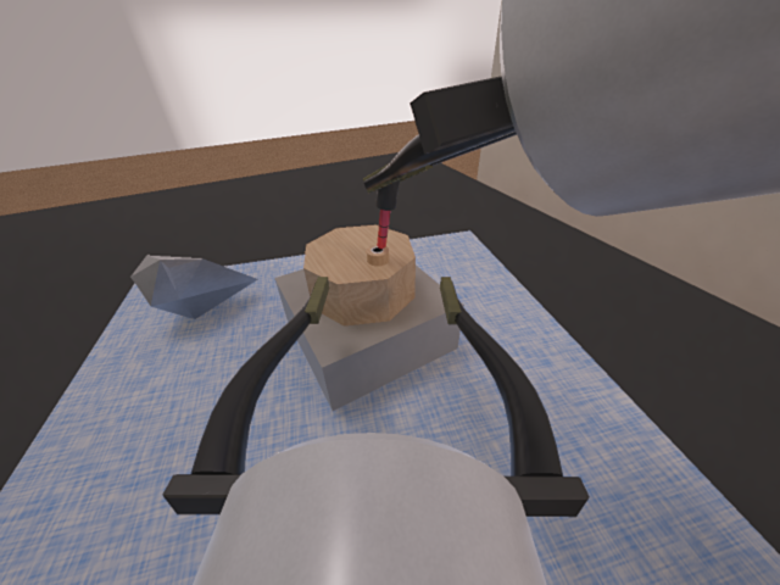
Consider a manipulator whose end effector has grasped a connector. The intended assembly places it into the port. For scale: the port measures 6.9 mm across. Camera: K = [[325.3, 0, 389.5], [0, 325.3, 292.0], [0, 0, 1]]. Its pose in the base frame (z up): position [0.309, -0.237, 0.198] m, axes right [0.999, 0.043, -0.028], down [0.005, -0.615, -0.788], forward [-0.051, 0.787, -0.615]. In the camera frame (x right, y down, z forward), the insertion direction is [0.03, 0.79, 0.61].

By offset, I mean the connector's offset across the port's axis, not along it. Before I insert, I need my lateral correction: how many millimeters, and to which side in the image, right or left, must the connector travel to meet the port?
3 mm, left
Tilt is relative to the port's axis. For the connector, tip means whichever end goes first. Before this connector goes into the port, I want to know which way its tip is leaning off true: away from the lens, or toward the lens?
Away from the lens
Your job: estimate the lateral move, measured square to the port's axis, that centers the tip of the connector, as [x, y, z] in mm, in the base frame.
[-2.3, -2.7, 0.0]
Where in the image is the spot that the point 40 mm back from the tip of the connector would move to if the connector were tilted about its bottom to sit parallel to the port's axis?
(378, 186)
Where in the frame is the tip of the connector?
(381, 246)
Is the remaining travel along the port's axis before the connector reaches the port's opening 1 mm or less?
Yes
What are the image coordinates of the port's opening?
(377, 250)
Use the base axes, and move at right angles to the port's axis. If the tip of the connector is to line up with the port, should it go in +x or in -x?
-x
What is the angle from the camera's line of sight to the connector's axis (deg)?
55°
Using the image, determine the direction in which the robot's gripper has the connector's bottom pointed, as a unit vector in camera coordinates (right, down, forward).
[-0.11, 0.72, 0.68]
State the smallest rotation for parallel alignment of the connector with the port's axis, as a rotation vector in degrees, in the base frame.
[-5, -8, 0]
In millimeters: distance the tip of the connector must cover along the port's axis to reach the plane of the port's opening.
1 mm
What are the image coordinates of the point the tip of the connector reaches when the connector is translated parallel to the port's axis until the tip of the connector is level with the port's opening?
(381, 247)
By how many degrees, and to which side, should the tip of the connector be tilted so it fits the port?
7° to the right
